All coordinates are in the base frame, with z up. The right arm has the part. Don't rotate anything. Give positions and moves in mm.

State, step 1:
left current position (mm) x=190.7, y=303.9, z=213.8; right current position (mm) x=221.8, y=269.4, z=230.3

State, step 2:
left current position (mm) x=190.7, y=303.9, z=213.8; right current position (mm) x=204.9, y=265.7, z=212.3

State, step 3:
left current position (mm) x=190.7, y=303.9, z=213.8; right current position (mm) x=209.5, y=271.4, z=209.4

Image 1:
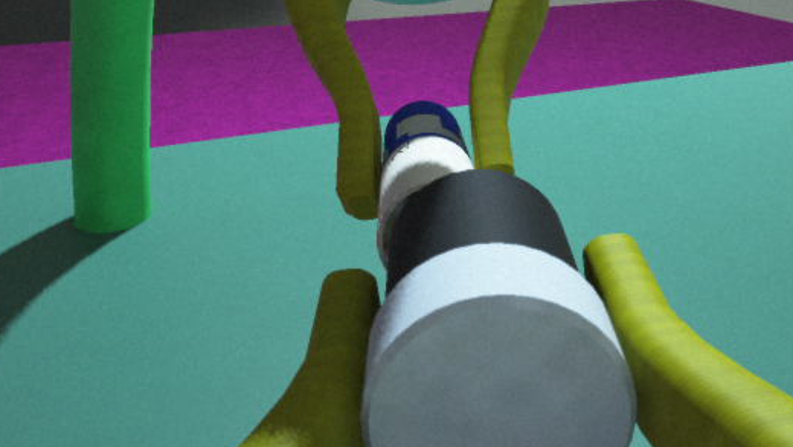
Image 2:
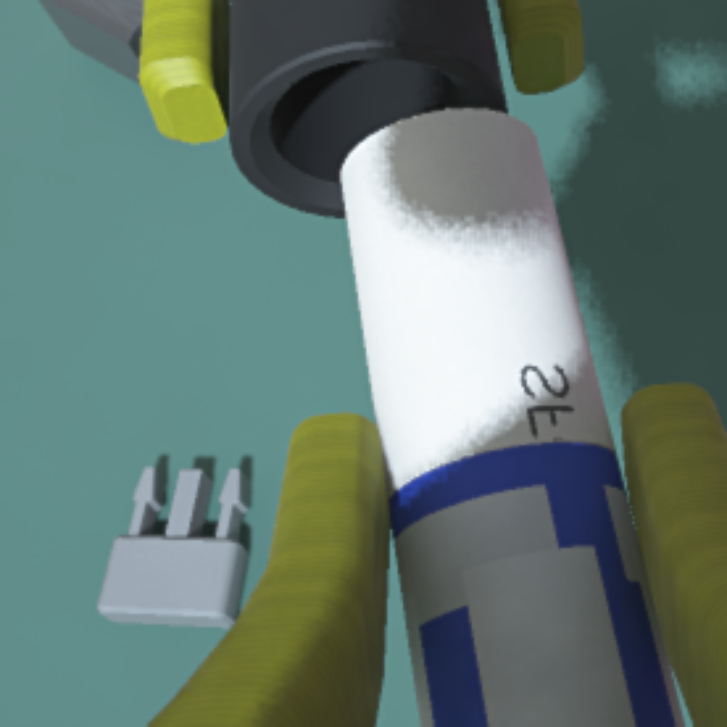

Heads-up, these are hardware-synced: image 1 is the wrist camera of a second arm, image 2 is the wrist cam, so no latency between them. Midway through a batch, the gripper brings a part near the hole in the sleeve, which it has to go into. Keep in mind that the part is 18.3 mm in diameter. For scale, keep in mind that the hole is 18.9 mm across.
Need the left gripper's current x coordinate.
190.7
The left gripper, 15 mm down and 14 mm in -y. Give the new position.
x=190.7, y=289.9, z=198.8
